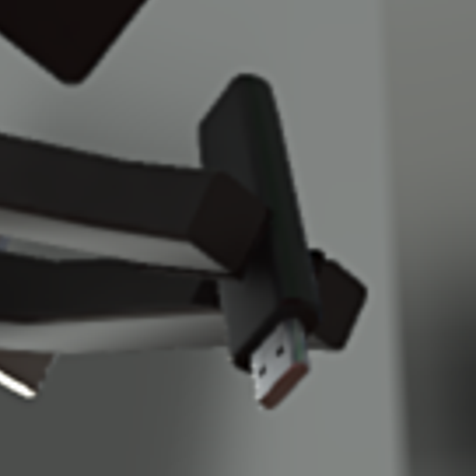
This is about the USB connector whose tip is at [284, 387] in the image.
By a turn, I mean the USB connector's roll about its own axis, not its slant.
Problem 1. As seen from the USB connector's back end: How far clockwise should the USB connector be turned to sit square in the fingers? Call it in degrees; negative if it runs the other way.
-16
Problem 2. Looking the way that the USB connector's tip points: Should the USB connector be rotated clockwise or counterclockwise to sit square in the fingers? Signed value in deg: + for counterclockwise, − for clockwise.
16
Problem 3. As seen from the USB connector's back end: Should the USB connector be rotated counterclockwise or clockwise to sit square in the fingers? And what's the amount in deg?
Counterclockwise, 16°
